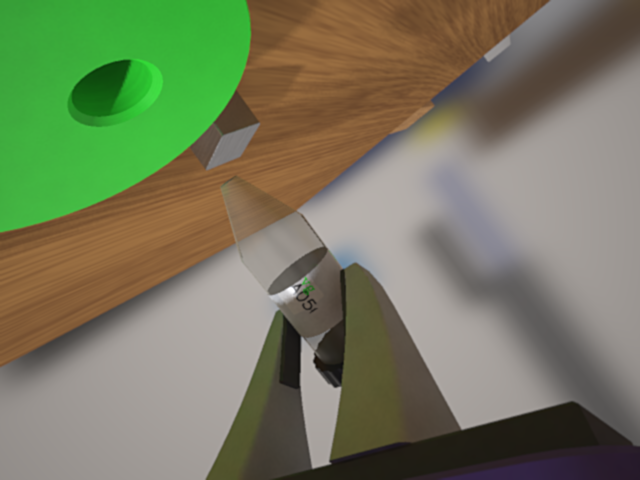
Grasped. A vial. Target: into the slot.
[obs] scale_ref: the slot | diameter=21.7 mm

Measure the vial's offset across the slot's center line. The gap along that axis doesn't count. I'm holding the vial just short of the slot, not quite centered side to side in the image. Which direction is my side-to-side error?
Rightward.

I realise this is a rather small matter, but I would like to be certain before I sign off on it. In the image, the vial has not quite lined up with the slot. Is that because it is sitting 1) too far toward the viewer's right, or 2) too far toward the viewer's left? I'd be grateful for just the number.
1

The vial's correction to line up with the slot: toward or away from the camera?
Away

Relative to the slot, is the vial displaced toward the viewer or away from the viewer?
Toward the viewer

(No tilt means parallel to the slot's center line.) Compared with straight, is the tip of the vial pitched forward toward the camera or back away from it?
The tip is pitched forward toward the camera.

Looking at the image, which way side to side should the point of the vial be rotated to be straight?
Right

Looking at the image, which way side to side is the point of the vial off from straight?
Left

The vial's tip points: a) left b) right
a
